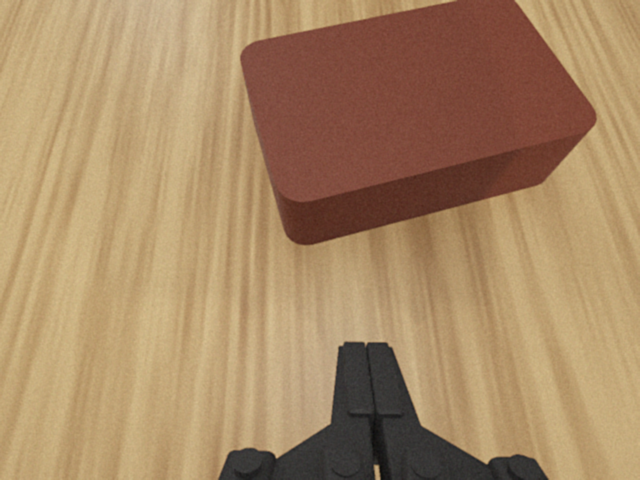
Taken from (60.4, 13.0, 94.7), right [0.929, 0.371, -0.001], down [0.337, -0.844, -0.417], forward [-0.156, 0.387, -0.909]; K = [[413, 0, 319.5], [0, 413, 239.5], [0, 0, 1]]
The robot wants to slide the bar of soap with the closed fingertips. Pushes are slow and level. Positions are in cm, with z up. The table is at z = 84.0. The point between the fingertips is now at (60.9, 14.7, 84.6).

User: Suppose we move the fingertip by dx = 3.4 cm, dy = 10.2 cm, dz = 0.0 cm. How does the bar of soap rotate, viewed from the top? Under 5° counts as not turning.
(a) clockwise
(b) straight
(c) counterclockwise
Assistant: c

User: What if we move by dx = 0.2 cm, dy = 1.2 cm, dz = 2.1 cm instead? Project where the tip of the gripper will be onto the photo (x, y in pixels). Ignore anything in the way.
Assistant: (404, 297)

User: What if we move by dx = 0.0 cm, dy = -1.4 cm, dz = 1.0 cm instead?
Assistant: (346, 423)
